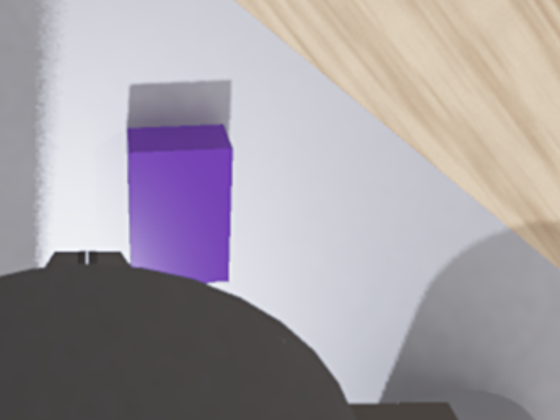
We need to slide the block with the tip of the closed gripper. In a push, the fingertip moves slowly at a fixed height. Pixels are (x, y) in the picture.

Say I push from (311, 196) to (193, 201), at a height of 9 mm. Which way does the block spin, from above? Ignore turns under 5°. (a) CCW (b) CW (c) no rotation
c

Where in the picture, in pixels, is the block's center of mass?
(177, 205)
